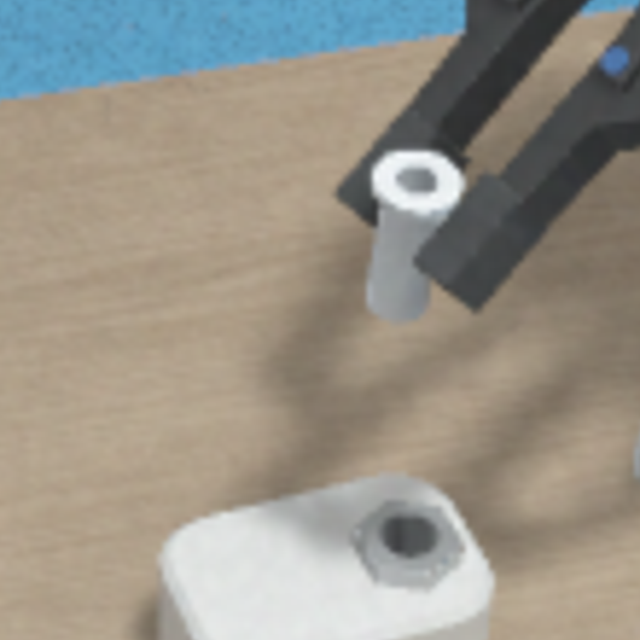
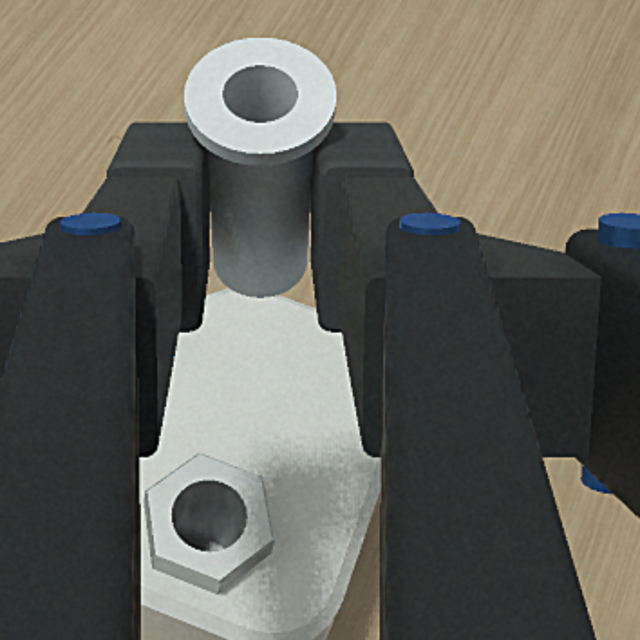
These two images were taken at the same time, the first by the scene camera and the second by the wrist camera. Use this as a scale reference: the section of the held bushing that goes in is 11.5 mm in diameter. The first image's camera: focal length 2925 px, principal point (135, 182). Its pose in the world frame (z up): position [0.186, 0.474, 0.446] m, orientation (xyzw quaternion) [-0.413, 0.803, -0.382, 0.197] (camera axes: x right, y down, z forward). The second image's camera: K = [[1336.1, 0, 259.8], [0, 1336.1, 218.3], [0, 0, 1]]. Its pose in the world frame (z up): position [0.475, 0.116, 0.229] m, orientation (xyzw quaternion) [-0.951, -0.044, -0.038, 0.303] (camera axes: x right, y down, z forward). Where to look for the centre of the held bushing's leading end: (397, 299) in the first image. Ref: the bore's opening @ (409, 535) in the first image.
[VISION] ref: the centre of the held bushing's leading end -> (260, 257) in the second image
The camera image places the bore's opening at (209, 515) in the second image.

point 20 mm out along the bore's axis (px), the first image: (415, 461)
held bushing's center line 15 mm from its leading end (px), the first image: (407, 241)
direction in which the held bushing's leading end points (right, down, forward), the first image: [-0.06, 0.72, 0.69]
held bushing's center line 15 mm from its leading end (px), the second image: (260, 181)
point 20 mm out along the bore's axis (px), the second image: (218, 460)
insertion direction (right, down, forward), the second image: [-0.10, 0.57, 0.81]
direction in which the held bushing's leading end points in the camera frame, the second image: [0.00, 0.58, 0.81]
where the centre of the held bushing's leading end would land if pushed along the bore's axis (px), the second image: (220, 477)
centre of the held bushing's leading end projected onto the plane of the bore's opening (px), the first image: (379, 545)

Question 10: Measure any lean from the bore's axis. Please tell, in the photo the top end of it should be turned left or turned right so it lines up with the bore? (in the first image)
left

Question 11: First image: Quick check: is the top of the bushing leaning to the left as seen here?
No.

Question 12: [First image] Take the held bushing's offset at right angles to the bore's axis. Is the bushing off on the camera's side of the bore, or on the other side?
the camera's side

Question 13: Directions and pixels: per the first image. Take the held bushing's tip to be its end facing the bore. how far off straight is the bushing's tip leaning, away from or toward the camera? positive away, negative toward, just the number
+4°

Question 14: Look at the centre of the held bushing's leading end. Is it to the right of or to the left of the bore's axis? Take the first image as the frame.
left
